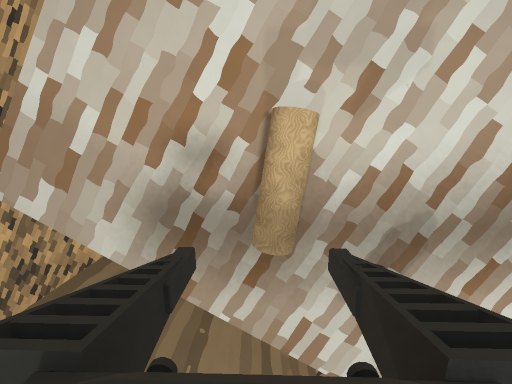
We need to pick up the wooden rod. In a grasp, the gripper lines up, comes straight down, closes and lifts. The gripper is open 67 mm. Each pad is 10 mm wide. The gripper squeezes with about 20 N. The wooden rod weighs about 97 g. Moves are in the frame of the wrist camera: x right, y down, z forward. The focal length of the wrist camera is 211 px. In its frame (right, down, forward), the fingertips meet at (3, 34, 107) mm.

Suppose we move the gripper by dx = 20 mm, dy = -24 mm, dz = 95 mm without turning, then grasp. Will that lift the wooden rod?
Yes.

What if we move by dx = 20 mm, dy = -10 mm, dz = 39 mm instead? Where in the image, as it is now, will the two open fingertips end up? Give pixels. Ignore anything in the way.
(241, 226) and (338, 226)

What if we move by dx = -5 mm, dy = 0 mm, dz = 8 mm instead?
(190, 253) and (312, 254)
